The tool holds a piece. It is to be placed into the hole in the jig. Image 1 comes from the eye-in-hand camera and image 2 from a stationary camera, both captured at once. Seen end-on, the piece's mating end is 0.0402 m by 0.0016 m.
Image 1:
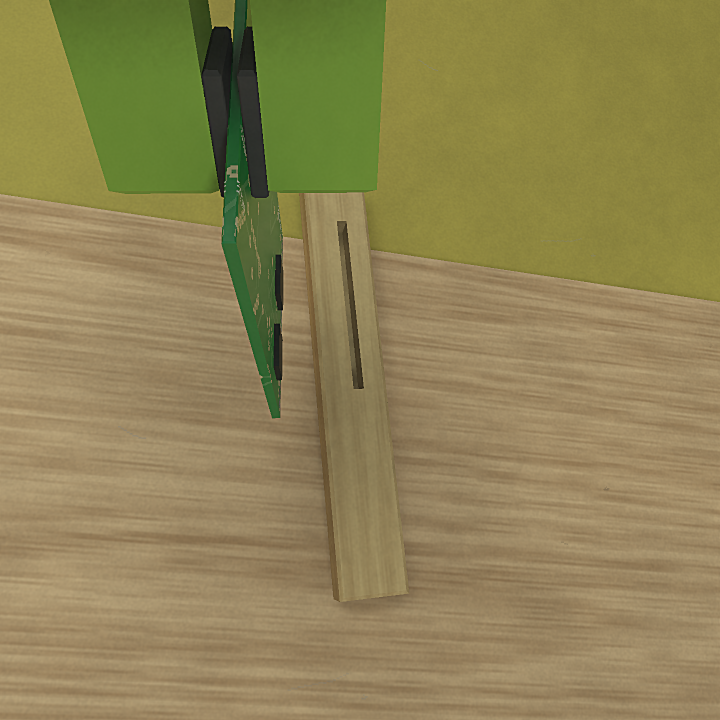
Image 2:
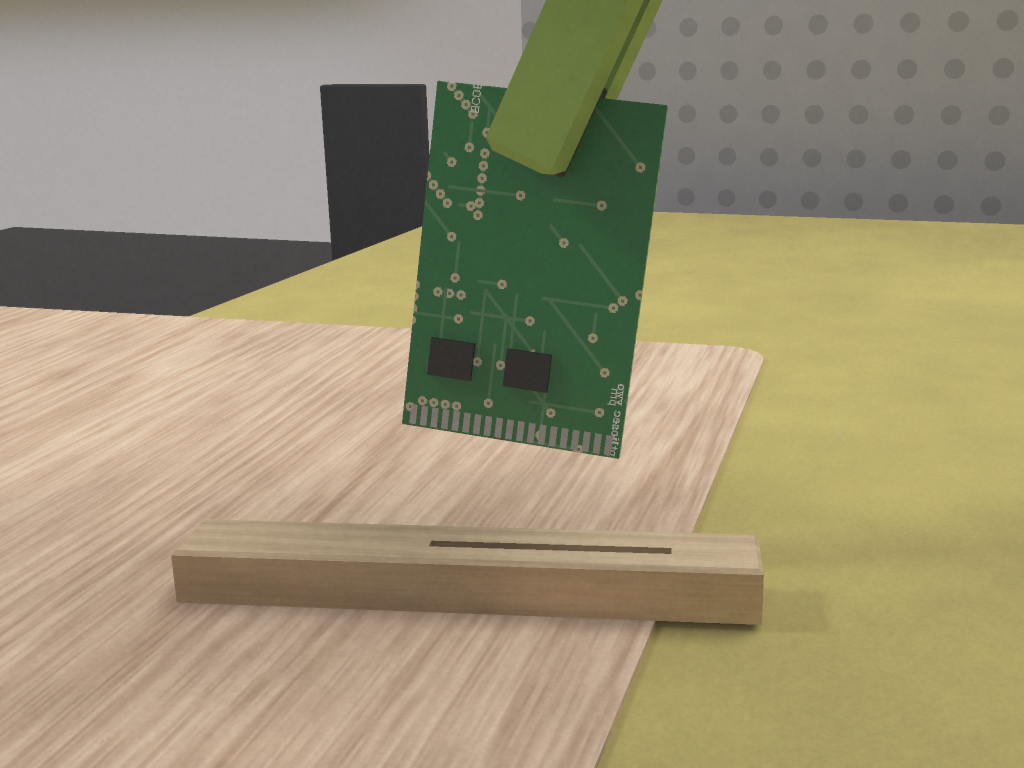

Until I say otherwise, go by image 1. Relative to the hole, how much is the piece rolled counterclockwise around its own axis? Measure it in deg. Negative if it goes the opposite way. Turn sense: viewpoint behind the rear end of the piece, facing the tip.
-5

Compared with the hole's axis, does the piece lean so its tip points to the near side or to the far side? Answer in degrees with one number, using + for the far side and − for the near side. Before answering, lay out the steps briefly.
Tip at (277, 323)
50 mm back along its center line: (248, 160)
If it were straight, that would be at (303, 200)
The difference has a component of 20.8 px to the far side
At about 6.66 px/mm, that's 20.8 / 6.66 = 3.1 mm
Its rear end leans asin(3.1 / 50) = 4° that way, so its tip points to the near side
So: -4

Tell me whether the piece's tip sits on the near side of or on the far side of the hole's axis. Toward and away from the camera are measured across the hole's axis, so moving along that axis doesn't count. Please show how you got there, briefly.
Image 1: tip at (277, 323), hole at (349, 302)
Image 2: tip at (509, 440), hole at (549, 547)
Let g be the gap along the axis, d the offset away from image 1's camera, and s the offset to the right in image 1
s ≈ -13.0 mm
In image 1 it looks -10.2 mm out along the axis: 0.39 g + 0.91 d + 0.1 s = -10.2
In image 2 it looks 19.2 mm out along the axis: 0.91 g - 0.21 d - 0.37 s = 19.2
Solving: g = 12.3 mm, d = -15.1 mm
So: near side

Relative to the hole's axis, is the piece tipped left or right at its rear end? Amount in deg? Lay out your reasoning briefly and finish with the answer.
Tip at (277, 323)
50 mm back along its center line: (248, 160)
If it were straight, that would be at (303, 200)
The difference has a component of 67.2 px left
At about 7.67 px/mm, that's 67.2 / 7.67 = 8.8 mm
Its rear end leans asin(8.8 / 50) = 10° that way, so its tip points right
So: 10° left

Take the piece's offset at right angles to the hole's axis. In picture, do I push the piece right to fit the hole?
Yes

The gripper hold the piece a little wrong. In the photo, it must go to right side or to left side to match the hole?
Right side
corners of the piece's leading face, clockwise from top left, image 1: (275, 239), (283, 239), (280, 417), (272, 417)
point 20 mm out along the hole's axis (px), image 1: (366, 266)
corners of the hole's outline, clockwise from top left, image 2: (431, 540), (671, 547), (671, 553), (428, 546)
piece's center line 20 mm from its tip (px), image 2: (522, 331)
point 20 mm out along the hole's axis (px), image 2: (547, 435)
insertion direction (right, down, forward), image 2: [0.03, 0.96, 0.29]
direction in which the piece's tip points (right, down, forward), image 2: [-0.12, 0.98, 0.18]
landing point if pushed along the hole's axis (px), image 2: (511, 504)
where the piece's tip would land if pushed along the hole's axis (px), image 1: (274, 341)

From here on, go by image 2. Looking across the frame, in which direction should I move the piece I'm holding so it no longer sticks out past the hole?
To the right.
